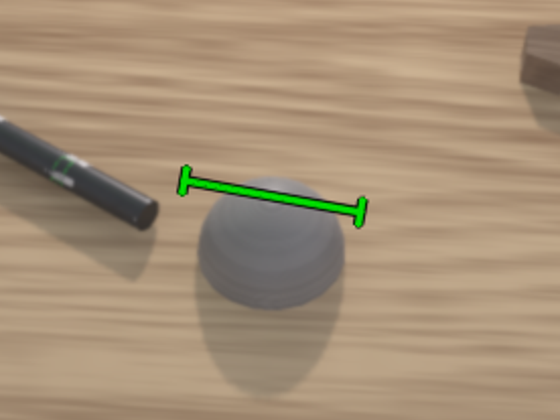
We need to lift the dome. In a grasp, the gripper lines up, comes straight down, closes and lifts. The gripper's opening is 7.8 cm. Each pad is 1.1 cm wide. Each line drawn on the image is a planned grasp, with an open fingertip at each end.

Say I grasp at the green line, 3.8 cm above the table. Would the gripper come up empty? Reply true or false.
true
